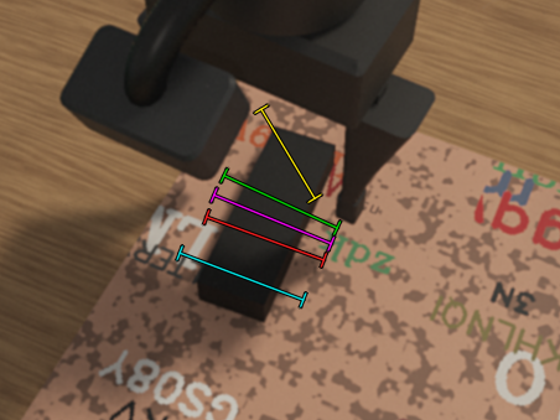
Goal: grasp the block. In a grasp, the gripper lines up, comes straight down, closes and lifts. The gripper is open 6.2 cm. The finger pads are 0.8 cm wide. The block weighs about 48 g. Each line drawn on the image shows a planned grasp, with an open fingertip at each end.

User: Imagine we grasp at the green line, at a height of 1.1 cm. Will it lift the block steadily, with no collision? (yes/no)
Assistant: yes
